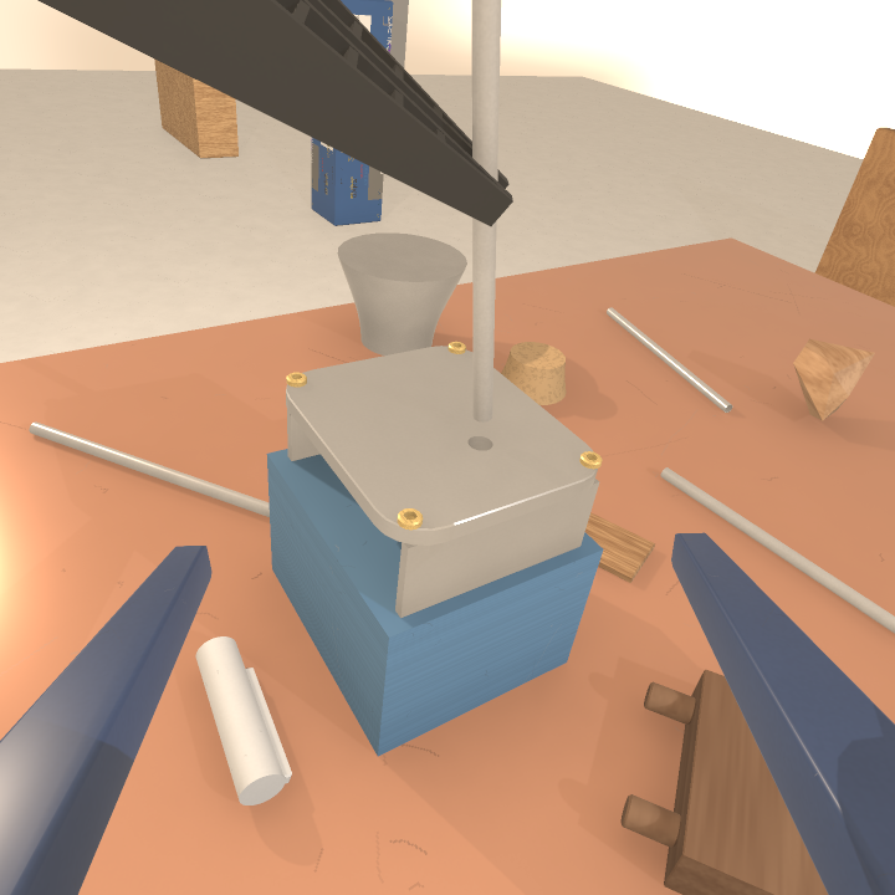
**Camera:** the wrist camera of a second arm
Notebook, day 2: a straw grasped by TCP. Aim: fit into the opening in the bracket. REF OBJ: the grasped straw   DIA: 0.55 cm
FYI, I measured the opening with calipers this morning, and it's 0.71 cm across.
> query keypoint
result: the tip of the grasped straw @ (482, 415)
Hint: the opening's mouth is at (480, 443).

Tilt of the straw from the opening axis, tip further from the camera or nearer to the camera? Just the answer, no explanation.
further
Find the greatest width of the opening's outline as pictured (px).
25 px
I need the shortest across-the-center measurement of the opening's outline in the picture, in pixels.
14 px
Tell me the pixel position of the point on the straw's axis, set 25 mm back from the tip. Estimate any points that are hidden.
(483, 342)
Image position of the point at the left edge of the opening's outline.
(467, 441)
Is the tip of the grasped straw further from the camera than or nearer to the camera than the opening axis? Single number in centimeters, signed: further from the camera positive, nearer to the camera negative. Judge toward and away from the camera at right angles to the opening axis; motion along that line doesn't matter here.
0.43
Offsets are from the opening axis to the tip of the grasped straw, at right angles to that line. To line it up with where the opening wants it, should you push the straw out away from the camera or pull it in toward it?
Pull in
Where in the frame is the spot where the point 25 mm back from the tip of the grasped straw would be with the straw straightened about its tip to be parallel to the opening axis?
(496, 336)
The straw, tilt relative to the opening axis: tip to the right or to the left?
right
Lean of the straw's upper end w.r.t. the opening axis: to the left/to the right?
left
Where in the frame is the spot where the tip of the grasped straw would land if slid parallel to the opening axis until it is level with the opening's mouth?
(479, 434)
